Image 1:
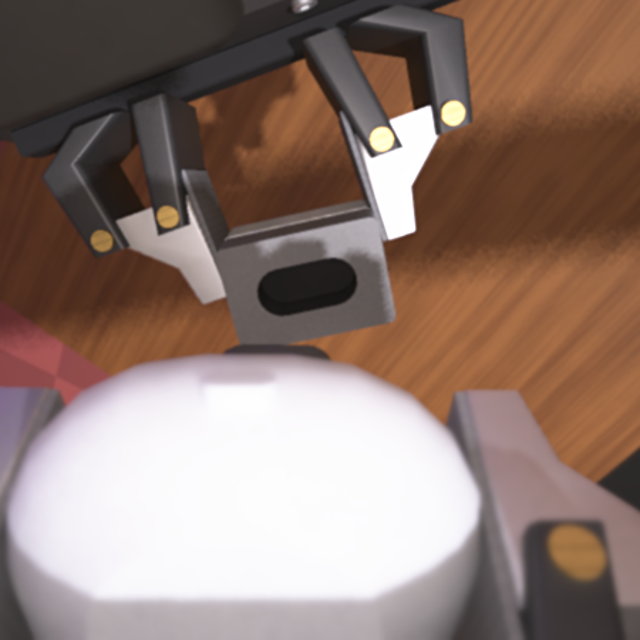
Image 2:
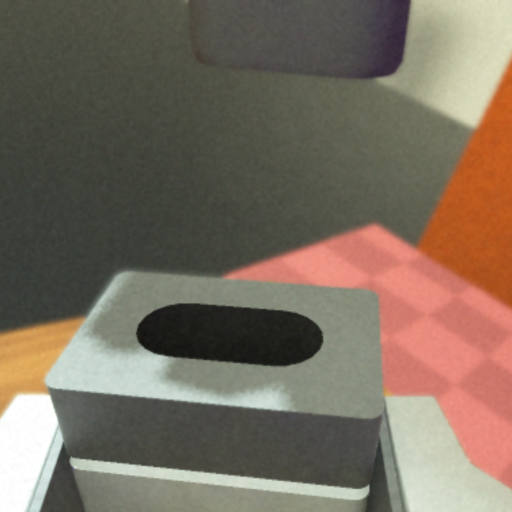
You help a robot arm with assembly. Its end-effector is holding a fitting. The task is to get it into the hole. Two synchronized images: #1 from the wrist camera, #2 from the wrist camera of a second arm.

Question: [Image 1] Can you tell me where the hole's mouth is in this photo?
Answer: [307, 287]

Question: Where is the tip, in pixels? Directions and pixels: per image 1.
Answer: [275, 366]

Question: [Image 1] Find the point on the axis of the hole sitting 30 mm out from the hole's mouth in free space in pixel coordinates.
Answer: [305, 344]

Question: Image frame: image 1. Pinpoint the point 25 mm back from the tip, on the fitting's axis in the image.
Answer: [263, 452]

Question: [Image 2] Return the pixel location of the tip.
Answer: [293, 63]

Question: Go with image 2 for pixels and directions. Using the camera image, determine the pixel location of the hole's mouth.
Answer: [229, 332]

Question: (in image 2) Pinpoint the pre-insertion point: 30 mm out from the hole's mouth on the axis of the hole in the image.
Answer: [216, 30]

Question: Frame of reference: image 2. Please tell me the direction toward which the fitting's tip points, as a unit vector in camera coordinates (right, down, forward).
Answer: [-0.01, 0.80, 0.59]

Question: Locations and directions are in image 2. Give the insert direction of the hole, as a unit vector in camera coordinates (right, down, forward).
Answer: [-0.01, 0.80, 0.59]

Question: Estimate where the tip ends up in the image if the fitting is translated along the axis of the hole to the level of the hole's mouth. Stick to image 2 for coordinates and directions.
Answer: [285, 316]

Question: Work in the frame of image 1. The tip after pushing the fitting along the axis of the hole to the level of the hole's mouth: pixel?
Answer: [283, 310]

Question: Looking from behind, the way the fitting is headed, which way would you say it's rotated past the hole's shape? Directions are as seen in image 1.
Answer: Clockwise.

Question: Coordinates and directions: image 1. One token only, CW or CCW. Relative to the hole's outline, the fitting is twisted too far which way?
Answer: CW

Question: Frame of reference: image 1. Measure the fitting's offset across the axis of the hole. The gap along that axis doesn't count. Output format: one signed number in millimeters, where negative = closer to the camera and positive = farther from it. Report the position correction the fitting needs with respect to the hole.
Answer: -5.6

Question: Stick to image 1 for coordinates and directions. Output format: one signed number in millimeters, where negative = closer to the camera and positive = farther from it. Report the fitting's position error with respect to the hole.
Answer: 5.6

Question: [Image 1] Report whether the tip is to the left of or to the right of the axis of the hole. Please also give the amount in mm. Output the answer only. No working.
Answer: Left, 4.3 mm

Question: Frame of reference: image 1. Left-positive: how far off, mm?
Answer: 4.3 mm

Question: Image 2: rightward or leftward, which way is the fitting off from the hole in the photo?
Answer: rightward

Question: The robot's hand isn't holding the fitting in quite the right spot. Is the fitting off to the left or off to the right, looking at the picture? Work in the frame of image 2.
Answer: It's off to the right.

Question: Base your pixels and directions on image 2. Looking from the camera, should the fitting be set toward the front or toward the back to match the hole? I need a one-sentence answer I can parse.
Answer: It should be set toward the front.

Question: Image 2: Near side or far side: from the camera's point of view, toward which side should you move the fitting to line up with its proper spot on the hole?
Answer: Near side
